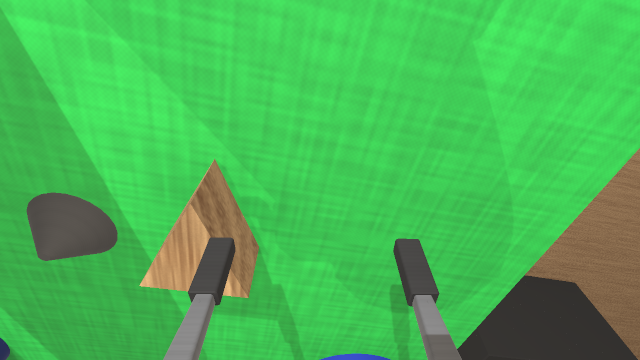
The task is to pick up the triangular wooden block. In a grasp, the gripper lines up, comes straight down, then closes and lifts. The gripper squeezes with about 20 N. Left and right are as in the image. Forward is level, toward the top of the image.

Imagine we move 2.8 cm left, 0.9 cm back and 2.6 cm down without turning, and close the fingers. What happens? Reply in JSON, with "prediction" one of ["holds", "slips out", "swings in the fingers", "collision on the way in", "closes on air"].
{"prediction": "collision on the way in"}

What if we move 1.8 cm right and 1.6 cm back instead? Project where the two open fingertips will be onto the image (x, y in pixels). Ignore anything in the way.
[281, 269] and [429, 269]

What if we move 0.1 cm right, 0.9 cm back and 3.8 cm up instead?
[218, 346] and [417, 346]

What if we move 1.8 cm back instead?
[241, 272] and [388, 273]
